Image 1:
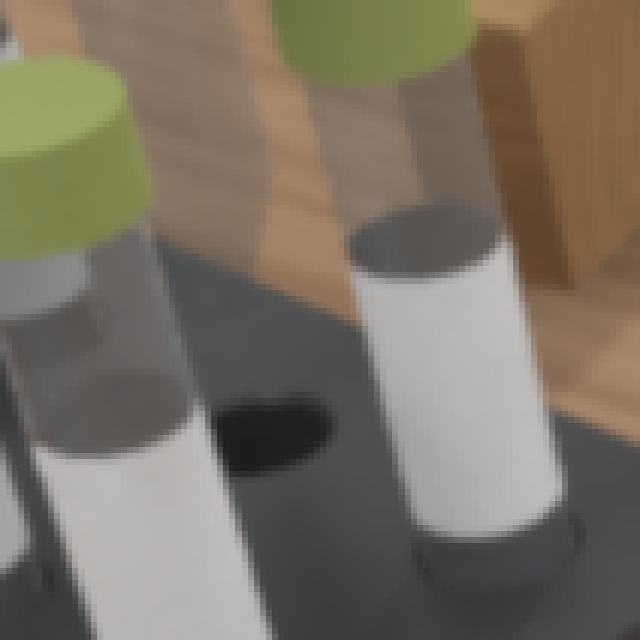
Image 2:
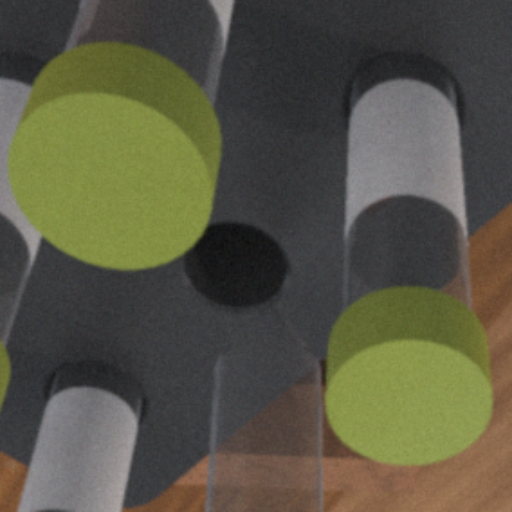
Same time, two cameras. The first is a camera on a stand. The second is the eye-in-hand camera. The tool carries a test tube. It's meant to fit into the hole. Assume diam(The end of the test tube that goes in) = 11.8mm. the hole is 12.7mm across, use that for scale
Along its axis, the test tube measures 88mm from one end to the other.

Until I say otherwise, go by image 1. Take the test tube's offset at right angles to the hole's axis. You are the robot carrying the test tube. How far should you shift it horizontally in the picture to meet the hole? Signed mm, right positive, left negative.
-1.2 mm
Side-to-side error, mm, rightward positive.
1.2 mm
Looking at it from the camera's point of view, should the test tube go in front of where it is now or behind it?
front
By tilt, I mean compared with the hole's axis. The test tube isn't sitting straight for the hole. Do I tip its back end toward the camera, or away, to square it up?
Toward
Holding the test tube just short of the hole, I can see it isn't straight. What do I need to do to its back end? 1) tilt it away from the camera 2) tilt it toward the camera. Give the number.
2
